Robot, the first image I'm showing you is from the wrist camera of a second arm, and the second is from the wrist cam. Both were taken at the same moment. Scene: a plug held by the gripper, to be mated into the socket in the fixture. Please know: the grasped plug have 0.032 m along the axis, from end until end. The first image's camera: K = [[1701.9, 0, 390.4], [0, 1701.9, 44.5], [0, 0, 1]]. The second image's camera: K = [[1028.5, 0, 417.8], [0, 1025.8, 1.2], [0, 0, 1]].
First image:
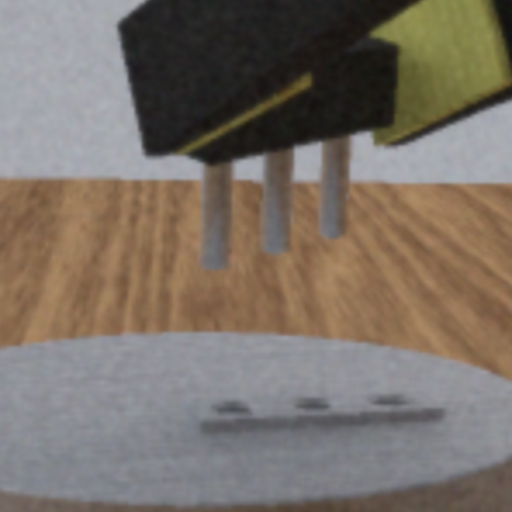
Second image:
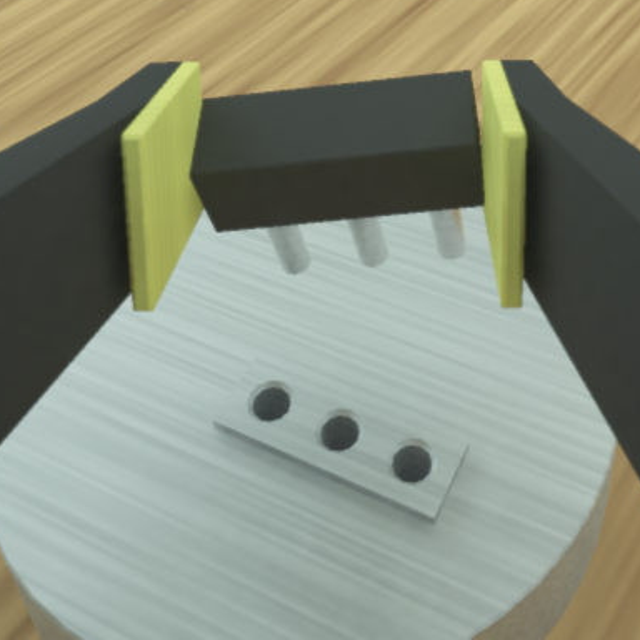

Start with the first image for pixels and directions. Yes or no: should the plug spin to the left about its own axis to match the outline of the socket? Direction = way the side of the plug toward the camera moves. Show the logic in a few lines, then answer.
Across its leading end, its midline runs from (203, 268) to (342, 230)
Matched to the socket, that would run from (186, 254) to (361, 242)
So it's rolled about 25° to the right
=> Yes

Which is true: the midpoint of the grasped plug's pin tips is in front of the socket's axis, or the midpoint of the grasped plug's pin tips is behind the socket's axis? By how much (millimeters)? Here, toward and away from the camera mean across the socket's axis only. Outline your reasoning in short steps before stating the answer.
The first image: leading end at (275, 248), socket at (313, 403)
The second image: leading end at (373, 253), socket at (339, 430)
Let g be the gap along the axis, d the offset away from the first image's camera, and s the offset to the right in the first image
s ≈ -6.5 mm
In the first image it looks 23.8 mm out along the axis: 0.97 g + 0.24 d = 23.8
In the second image it looks 7.6 mm across the axis (right is positive): 0.75 d + 0.66 s = 7.6
Solving: g = 20.6 mm, d = 15.9 mm
=> 15.9 mm behind

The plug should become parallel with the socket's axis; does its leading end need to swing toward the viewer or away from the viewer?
Toward
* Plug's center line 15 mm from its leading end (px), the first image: (278, 157)
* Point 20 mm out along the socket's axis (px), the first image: (317, 270)
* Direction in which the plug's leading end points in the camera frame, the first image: [-0.05, 0.97, 0.24]
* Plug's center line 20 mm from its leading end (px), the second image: (349, 175)
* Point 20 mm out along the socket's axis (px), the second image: (331, 346)
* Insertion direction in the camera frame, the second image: [0.01, 0.82, 0.57]
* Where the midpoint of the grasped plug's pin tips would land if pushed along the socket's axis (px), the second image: (378, 339)
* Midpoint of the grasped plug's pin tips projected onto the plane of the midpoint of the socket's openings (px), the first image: (272, 378)
